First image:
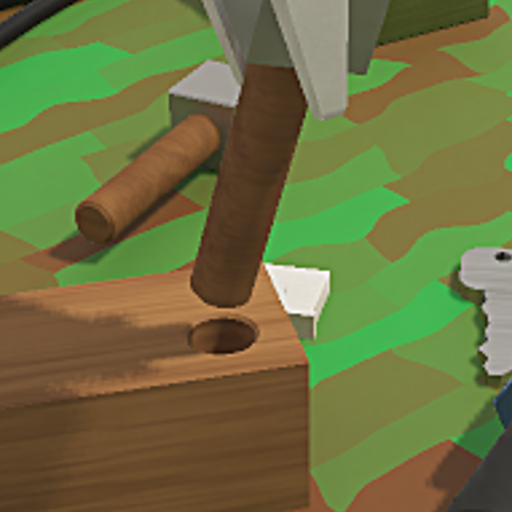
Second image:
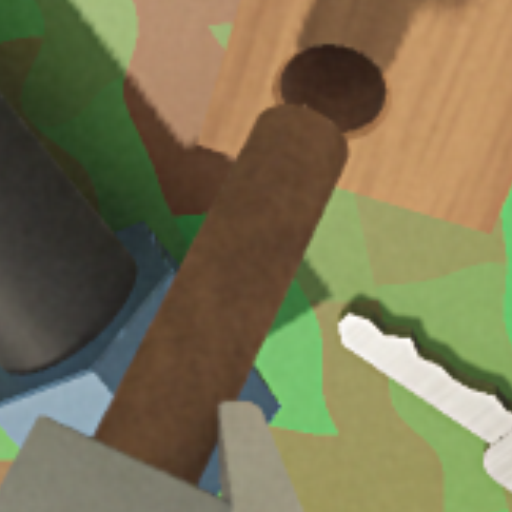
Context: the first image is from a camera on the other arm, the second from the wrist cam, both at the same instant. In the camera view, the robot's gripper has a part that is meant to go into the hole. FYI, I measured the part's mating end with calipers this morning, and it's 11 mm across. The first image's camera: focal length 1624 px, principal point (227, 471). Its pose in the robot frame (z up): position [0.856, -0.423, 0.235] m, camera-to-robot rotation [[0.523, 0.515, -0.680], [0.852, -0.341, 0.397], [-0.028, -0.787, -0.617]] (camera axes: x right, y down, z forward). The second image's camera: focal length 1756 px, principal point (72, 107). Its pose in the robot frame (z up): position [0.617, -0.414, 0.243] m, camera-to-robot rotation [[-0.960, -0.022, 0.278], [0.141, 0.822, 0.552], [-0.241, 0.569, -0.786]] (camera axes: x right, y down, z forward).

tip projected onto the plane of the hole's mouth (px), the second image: (316, 84)
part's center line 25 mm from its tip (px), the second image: (222, 303)
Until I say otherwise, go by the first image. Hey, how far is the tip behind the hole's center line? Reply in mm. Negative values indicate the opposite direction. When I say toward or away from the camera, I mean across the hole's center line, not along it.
-2
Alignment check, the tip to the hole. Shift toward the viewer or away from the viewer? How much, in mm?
2 mm away
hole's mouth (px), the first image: (221, 333)
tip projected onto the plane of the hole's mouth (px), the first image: (221, 339)
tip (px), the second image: (304, 135)
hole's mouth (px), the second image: (331, 93)
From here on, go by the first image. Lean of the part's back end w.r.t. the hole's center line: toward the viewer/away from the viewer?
toward
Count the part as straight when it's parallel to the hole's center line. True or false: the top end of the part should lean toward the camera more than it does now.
False
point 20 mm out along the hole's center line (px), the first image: (218, 235)
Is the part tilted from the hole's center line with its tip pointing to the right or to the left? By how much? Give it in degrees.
14° left
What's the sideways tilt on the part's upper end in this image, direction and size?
Right, 14°
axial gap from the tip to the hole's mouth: 10 mm
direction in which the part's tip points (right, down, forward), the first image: [-0.22, 0.70, 0.68]
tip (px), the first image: (219, 291)
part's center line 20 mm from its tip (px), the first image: (246, 198)
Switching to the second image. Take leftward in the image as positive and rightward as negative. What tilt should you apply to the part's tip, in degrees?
10°
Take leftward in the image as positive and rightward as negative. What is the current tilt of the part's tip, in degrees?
-10°
